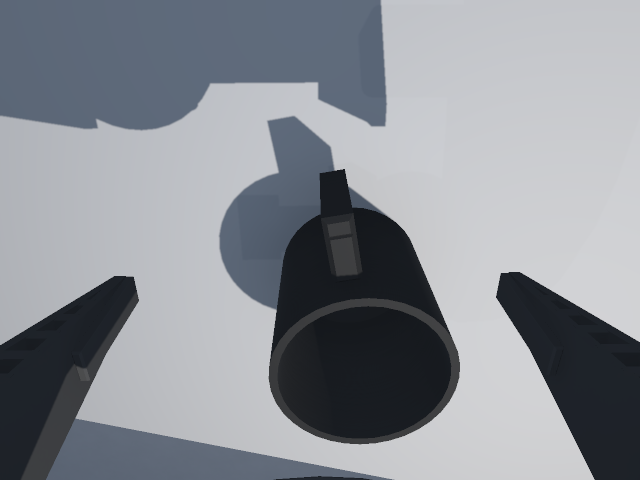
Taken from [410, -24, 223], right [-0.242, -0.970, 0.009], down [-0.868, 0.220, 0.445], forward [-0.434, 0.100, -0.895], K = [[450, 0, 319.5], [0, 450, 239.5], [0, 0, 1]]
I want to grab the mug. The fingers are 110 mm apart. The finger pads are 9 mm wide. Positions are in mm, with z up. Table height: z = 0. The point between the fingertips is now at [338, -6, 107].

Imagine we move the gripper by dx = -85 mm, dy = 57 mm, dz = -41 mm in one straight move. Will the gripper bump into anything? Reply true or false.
true

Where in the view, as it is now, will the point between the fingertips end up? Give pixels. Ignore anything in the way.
[245, 409]

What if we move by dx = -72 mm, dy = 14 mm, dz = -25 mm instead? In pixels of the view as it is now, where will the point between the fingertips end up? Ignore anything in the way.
[327, 401]

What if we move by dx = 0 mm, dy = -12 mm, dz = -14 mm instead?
[352, 256]

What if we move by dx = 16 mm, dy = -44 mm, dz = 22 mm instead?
[484, 243]

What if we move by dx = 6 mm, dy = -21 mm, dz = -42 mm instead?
[367, 202]
